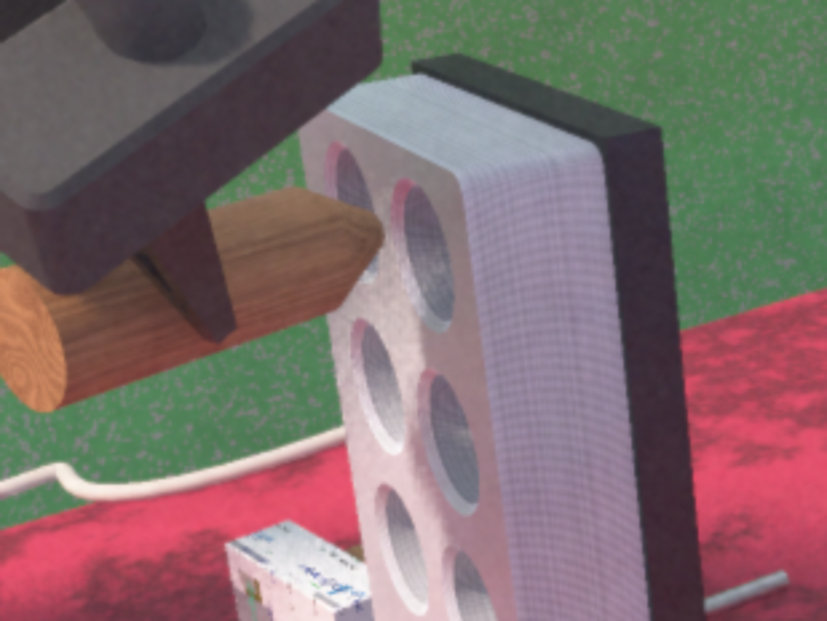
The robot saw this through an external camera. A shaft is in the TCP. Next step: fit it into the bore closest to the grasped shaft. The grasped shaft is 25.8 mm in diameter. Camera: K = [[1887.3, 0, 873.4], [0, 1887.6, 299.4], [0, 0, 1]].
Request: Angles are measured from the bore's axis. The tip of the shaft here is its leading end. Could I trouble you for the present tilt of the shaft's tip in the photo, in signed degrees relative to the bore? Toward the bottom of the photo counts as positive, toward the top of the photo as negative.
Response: -4.8°
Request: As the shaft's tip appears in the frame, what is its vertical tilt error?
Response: Tip tilted up
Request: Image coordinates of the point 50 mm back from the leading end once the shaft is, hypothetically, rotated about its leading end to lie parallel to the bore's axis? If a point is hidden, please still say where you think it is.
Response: (115, 285)
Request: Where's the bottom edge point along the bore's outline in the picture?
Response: (438, 323)
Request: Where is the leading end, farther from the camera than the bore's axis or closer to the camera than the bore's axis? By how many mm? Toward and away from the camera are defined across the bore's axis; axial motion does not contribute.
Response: closer, 3 mm
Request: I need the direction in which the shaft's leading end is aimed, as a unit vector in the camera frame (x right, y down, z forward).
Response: [0.60, -0.28, 0.75]
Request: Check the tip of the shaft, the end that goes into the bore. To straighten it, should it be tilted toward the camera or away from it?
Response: Toward the camera
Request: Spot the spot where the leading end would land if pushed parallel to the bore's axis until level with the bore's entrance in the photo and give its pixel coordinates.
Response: (417, 220)
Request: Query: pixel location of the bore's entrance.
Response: (421, 255)
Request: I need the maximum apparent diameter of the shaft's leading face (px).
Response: 41 px
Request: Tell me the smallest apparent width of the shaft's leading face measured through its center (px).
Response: 24 px
